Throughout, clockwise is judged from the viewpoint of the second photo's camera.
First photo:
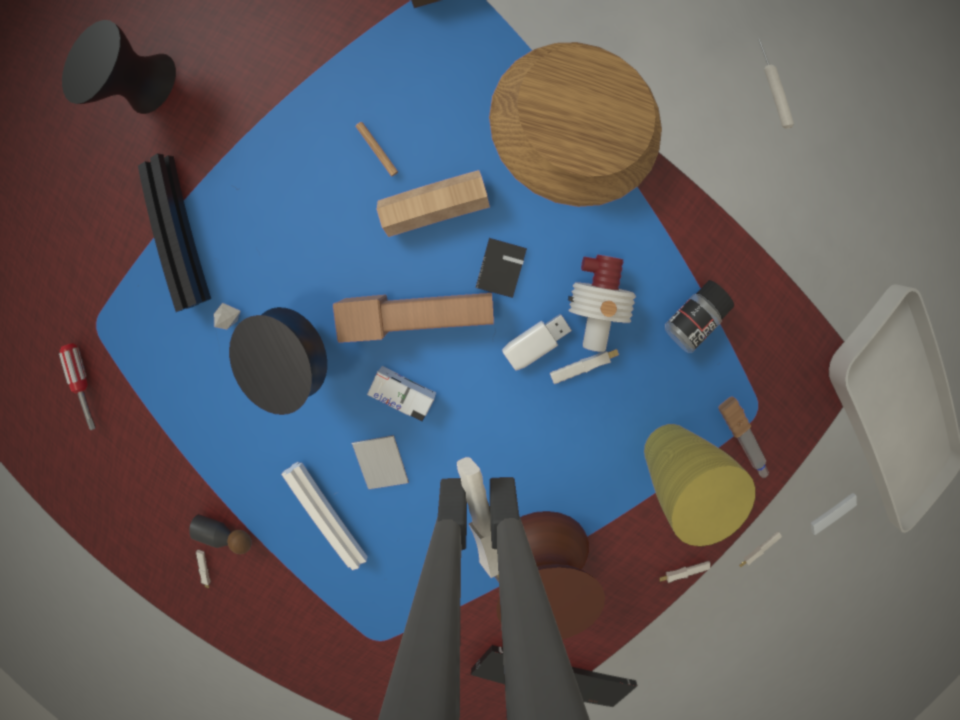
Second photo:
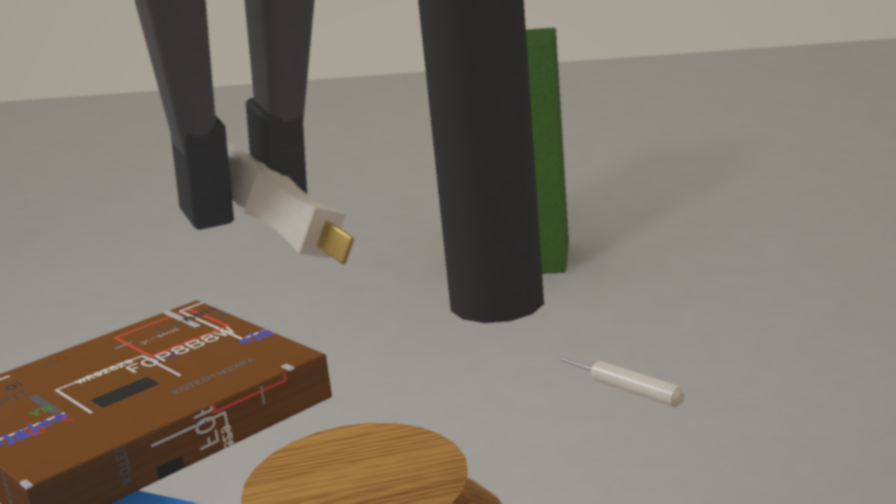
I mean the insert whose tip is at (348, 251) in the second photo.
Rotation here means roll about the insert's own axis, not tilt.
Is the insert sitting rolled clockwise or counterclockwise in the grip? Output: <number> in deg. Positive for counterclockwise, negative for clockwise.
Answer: -26
